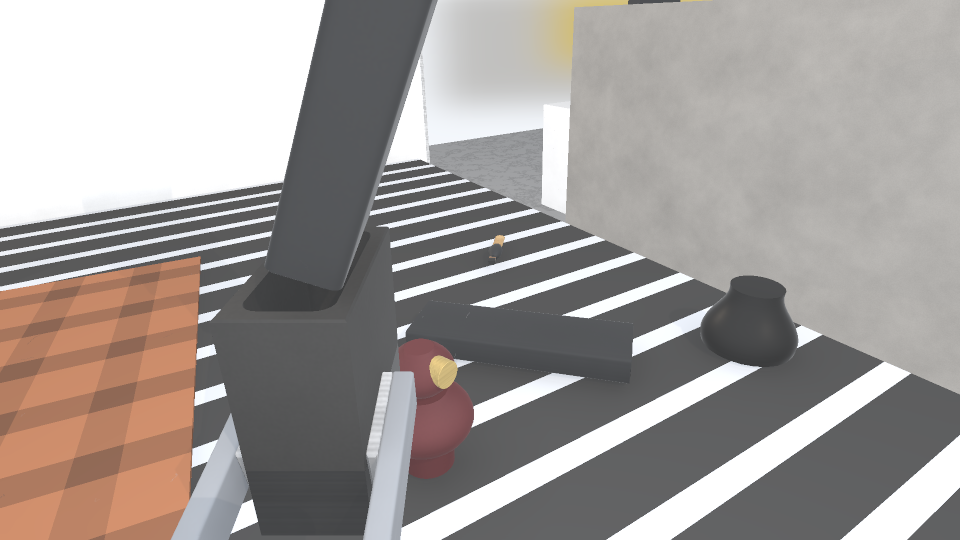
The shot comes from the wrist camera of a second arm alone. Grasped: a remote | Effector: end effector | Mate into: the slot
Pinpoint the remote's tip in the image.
(324, 236)
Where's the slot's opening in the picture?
(315, 264)
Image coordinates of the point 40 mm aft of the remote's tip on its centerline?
(382, 28)
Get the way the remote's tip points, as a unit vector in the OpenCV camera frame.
[-0.37, 0.82, 0.44]
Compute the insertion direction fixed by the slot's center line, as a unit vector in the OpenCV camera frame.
[0.00, 0.91, 0.42]
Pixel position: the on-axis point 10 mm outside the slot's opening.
(308, 217)
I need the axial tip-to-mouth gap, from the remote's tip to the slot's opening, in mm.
5.9 mm
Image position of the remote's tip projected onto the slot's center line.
(311, 237)
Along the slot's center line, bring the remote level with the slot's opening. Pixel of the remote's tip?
(327, 264)
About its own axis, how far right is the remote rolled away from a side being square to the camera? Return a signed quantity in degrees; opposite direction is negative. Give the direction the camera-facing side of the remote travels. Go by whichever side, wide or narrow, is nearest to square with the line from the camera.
-5
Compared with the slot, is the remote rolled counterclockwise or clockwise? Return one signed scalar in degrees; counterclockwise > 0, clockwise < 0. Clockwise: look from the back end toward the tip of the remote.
+3
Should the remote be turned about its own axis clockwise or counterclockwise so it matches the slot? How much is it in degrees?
clockwise, 3°
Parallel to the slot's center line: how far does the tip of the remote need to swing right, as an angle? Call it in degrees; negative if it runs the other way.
+19
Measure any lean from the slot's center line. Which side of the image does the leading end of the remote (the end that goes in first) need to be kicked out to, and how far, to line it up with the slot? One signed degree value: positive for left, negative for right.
-19°
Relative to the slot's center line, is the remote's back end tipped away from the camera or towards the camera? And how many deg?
towards, 10°
